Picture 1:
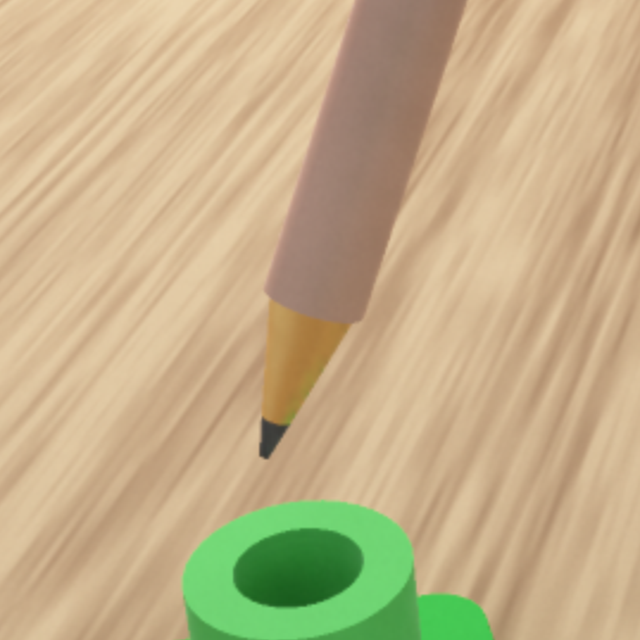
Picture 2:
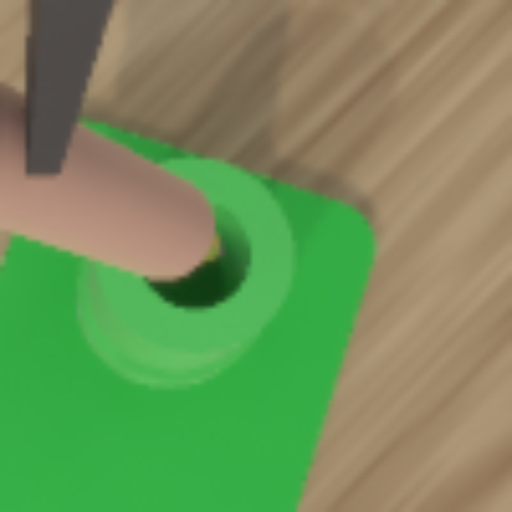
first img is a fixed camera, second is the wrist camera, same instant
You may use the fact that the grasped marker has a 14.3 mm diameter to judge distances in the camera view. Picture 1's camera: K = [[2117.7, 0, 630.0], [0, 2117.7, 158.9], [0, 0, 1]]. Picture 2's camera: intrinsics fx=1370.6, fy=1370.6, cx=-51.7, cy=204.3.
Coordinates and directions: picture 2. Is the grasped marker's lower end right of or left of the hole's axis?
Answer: Right
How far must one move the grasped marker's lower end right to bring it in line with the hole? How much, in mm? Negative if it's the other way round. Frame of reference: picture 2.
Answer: -2
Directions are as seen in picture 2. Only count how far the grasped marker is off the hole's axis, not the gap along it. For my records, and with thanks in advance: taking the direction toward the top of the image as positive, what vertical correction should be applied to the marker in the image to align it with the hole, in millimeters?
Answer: +3 mm
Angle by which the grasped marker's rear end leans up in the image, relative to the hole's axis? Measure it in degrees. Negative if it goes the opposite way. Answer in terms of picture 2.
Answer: -0.3
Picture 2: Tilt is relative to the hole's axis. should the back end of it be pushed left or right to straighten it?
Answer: right
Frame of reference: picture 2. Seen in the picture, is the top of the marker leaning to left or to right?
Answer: left
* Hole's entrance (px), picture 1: [298, 567]
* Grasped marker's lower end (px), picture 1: [264, 456]
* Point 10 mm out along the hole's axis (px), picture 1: [291, 508]
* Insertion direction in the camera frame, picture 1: [0.03, 0.90, 0.44]
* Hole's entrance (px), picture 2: [194, 253]
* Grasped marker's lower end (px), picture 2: [219, 251]
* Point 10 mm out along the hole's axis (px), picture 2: [200, 243]
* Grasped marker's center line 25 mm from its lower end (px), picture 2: [159, 226]
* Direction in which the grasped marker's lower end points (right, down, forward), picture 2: [0.49, 0.17, 0.85]
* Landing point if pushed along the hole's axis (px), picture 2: [206, 270]
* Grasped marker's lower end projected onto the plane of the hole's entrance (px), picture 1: [277, 562]
